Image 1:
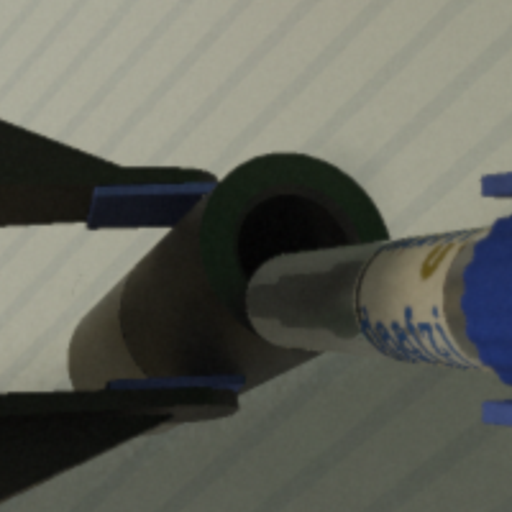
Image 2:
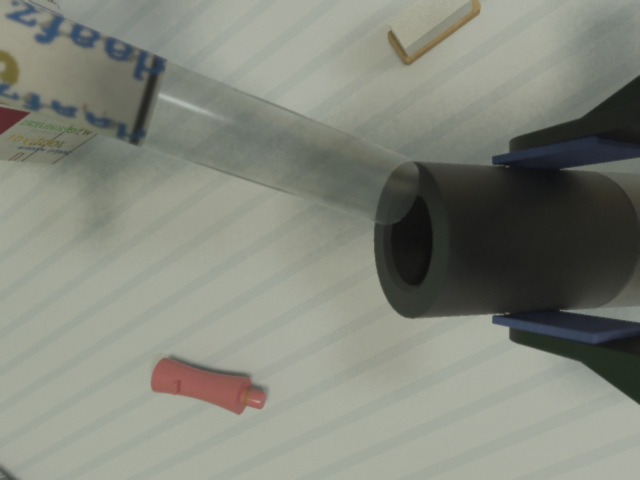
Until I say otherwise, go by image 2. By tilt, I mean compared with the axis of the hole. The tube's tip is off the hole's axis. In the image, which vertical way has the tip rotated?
Down
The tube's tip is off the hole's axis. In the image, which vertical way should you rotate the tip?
Up
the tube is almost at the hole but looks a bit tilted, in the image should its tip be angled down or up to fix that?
its tip should be angled up.
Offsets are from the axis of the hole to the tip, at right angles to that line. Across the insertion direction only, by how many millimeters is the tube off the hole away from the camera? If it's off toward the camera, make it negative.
-3 mm
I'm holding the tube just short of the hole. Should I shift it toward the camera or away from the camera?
I should shift it away from the camera.
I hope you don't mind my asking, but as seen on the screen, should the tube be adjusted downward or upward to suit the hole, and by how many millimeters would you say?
Downward, 7 mm
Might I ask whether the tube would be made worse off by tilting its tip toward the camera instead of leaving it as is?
No
